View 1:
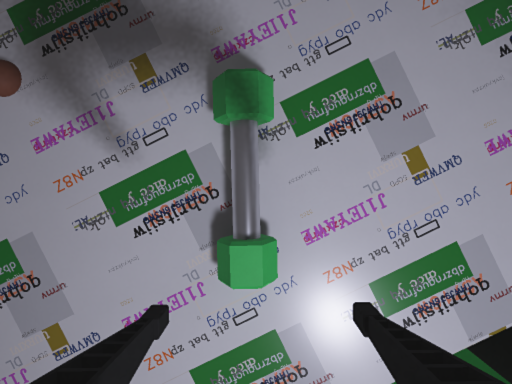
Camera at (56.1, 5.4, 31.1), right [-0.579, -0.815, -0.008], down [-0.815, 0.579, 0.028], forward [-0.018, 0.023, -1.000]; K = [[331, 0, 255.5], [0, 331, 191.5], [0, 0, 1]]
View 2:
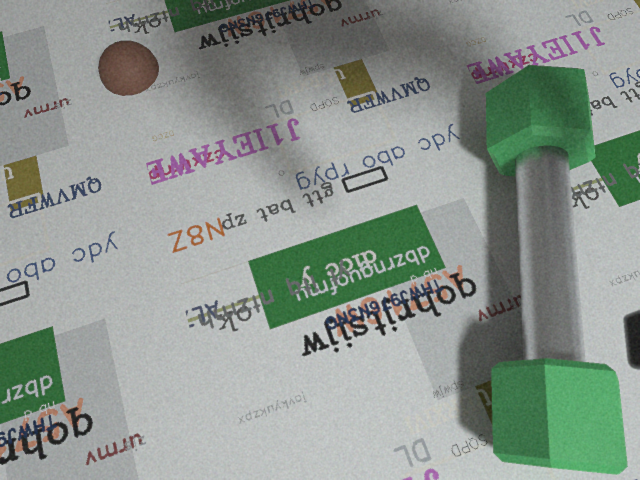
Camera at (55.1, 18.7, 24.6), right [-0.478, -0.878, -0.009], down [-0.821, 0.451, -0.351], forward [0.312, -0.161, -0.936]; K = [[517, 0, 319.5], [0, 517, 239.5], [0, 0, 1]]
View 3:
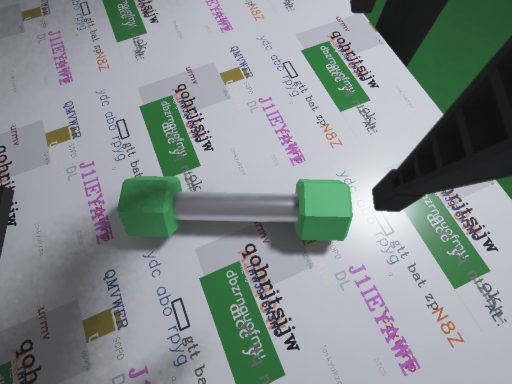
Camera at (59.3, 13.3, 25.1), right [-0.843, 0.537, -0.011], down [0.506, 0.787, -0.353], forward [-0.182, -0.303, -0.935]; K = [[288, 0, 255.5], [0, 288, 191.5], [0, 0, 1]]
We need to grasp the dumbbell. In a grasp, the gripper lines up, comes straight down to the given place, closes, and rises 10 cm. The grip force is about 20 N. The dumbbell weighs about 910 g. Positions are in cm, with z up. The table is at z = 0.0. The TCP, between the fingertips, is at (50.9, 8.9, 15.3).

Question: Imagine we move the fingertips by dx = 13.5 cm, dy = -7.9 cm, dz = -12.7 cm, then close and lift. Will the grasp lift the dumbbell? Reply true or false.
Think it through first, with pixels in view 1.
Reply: Open fingertips: (191, 74) and (294, 72)
Their height above the table: 2.6 cm
Way in: clear.
The fingers overlap it by 1.8 cm from their tips.
They meet a corner or a slope.
That's too steep for friction to hold.
Answer: false

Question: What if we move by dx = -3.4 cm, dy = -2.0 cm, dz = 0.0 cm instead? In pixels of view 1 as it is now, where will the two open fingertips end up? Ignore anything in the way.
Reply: (243, 347) and (426, 345)

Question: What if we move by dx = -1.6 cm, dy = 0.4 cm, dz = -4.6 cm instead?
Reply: (198, 309) and (340, 307)

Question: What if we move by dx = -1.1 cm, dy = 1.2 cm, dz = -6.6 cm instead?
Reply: (191, 299) and (320, 297)

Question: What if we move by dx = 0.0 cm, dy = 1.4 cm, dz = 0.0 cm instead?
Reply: (146, 330) and (328, 328)

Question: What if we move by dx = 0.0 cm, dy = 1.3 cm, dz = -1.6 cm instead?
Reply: (158, 315) and (324, 313)

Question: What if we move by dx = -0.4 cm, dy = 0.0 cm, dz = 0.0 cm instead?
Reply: (174, 321) and (357, 319)

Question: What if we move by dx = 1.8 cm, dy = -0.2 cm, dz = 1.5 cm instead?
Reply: (139, 293) and (341, 290)
